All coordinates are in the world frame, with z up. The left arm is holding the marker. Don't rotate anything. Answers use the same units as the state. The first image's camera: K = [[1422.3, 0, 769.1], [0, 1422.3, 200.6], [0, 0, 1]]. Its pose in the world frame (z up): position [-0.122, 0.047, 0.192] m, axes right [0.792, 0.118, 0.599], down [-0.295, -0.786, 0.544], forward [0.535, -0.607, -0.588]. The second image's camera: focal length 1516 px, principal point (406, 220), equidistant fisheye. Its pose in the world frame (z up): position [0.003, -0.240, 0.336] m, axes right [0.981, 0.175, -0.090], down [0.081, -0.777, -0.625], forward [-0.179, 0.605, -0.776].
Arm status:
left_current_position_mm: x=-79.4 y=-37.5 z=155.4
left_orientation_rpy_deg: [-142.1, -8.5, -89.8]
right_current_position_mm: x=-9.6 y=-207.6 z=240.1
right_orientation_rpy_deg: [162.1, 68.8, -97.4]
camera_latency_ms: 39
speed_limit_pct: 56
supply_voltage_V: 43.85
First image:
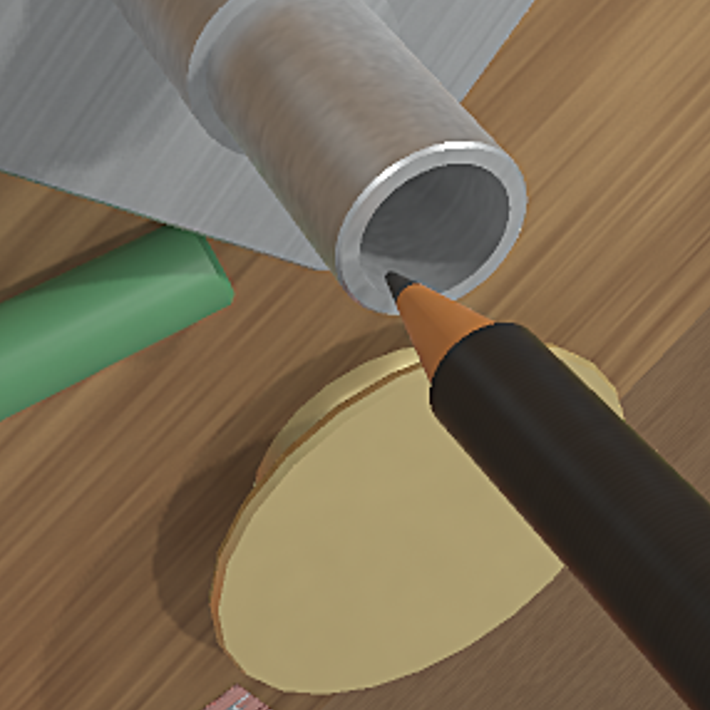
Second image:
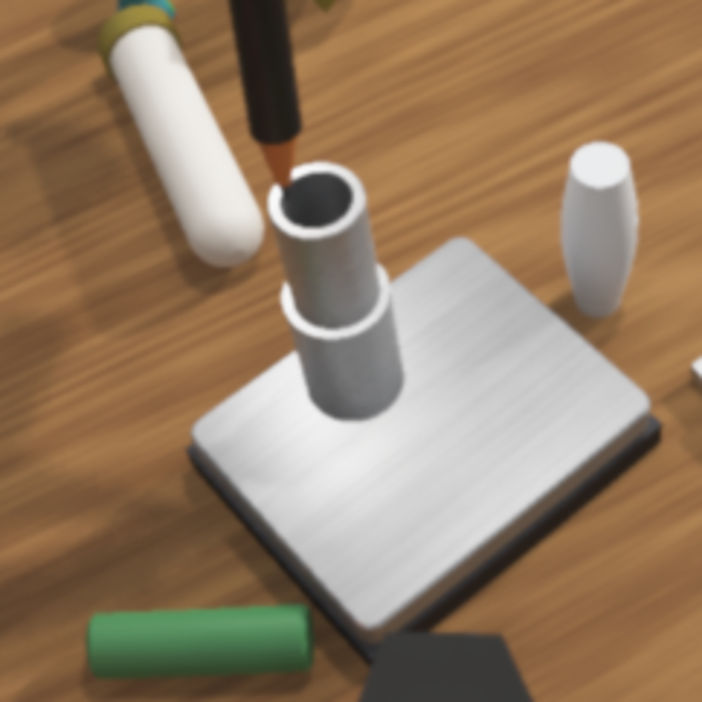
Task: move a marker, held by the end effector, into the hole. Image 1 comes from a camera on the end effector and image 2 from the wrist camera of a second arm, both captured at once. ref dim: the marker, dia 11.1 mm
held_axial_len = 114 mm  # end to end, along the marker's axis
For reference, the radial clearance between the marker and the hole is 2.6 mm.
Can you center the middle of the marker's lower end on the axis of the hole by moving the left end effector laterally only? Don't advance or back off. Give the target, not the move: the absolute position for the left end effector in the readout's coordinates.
x=-73.6 y=-35.6 z=155.4
